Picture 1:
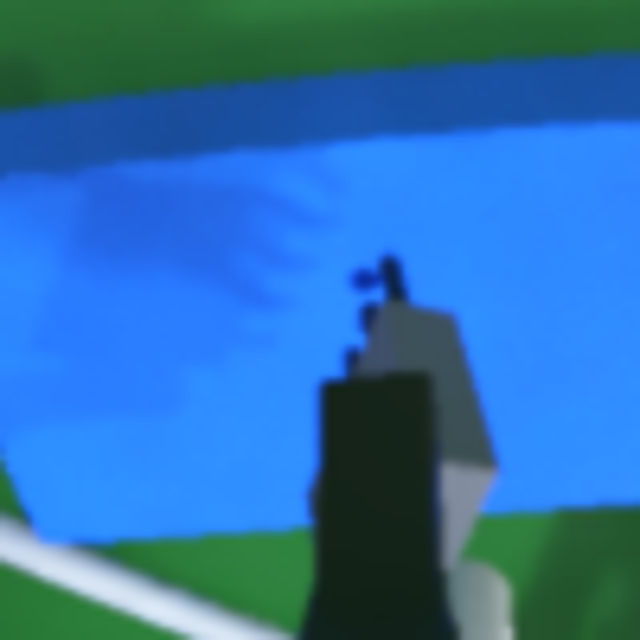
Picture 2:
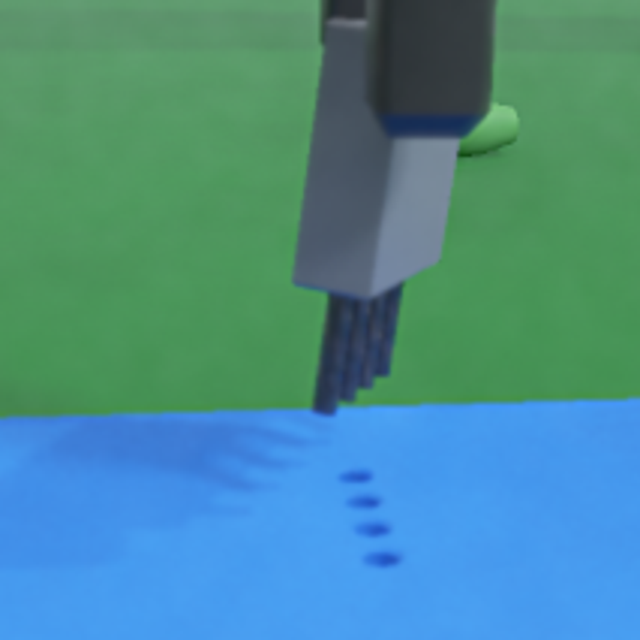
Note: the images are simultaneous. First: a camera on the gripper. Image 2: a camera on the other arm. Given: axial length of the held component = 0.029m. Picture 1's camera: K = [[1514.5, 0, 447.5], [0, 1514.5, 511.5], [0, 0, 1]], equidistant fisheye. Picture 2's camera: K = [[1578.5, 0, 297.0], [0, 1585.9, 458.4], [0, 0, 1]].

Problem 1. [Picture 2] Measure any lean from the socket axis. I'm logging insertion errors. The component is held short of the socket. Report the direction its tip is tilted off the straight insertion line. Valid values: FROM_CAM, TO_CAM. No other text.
TO_CAM
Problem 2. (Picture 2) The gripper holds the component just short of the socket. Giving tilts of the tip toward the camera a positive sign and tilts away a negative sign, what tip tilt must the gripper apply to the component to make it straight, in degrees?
-6°
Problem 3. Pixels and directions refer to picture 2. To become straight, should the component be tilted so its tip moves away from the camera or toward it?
It should be tilted so its tip moves away from the camera.
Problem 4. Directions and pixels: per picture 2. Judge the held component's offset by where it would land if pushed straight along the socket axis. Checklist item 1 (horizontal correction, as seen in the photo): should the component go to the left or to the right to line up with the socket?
Right
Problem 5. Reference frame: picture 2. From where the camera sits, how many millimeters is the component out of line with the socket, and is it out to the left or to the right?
1.3 mm, to the left
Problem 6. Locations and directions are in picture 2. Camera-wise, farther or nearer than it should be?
Farther
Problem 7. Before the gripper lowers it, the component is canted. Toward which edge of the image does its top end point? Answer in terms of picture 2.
Right
